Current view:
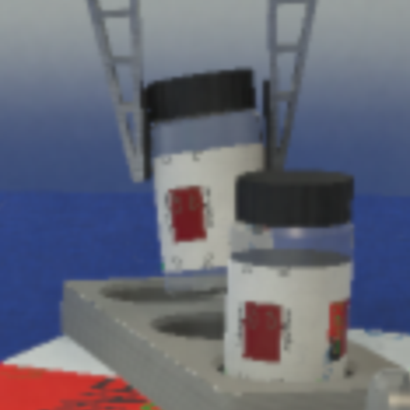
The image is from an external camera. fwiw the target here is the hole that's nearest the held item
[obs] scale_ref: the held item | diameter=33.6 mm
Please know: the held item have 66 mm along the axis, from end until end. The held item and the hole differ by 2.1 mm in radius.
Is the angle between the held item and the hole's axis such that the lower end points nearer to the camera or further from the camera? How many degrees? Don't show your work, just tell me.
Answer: nearer, 8°
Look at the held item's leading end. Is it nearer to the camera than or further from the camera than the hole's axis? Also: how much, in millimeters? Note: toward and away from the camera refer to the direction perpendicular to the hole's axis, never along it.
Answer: Can't tell exactly from this view: somewhere between 15 mm nearer and 8 mm further. I'd look again from closer, or from another side.
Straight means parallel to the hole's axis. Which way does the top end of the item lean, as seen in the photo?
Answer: Left
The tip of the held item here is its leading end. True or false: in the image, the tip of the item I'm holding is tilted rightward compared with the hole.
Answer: True
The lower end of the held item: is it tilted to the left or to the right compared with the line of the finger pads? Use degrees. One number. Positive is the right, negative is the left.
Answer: 4
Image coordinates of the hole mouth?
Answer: [217, 325]
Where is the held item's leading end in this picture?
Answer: [221, 290]
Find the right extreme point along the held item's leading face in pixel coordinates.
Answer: [270, 285]
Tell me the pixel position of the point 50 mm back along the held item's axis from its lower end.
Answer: [204, 129]
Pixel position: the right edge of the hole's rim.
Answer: [279, 327]
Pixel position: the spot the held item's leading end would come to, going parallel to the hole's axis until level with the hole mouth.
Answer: [219, 326]
